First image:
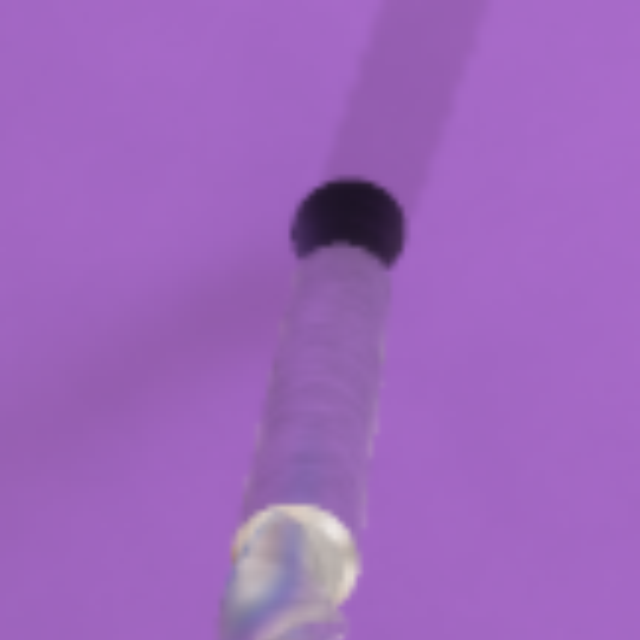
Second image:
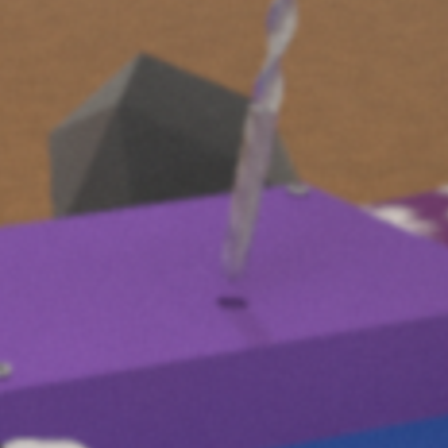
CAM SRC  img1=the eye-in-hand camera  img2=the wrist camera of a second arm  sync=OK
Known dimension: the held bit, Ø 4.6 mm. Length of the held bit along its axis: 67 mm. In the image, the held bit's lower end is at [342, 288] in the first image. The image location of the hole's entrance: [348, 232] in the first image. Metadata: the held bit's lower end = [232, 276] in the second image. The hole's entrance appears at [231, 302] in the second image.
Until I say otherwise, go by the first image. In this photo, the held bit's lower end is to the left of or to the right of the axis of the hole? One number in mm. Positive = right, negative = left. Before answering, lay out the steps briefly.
Leading end at [342, 288], hole at [348, 232]
Gap along the axis ≈ 4.3 mm
Pushed straight in, it lands at [339, 253]
Its miss has a component of 10.7 px left
Scale that way ≈ 21.42 px/mm
Offset = 10.7 / 21.42 = 0.5 mm
So: -0.5

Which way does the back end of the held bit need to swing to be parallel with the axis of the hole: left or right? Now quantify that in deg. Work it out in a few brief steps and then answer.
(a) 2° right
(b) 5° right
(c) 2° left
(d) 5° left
Leading end at [342, 288]
30 mm back along its center line: [293, 568]
If it were straight, that would be at [363, 606]
The difference has a component of 67.2 px left
At about 27.81 px/mm, that's 67.2 / 27.81 = 2.4 mm
Its back end leans asin(2.4 / 30) = 5° that way, so its leading end points right
So: b

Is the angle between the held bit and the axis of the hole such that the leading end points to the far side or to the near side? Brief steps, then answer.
Leading end at [342, 288]
30 mm back along its center line: [293, 568]
If it were straight, that would be at [363, 606]
The difference has a component of 41.0 px to the near side
At about 24.82 px/mm, that's 41.0 / 24.82 = 1.7 mm
Its back end leans asin(1.7 / 30) = 3° that way, so its leading end points to the far side
So: far side

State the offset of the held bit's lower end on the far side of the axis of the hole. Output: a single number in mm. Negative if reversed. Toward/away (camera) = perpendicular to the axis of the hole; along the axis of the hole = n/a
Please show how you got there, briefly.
The first image: leading end at [342, 288], hole at [348, 232]
The second image: leading end at [232, 276], hole at [231, 302]
Let g be the gap along the axis, d the offset away from the first image's camera, and s the offset to the right in the first image
s ≈ -0.5 mm
In the first image it looks 2.6 mm out along the axis: 0.37 g + 0.93 d = 2.6
In the second image it looks 4.4 mm out along the axis: 0.93 g + 0.28 d - 0.23 s = 4.4
Solving: g = 4.3 mm, d = 1.1 mm
So: 1.1
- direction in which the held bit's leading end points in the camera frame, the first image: [0.00, -0.22, 0.98]
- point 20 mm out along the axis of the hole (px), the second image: [241, 190]
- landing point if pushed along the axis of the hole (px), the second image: [230, 299]

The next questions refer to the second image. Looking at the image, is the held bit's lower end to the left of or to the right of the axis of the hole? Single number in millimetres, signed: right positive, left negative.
-0.3
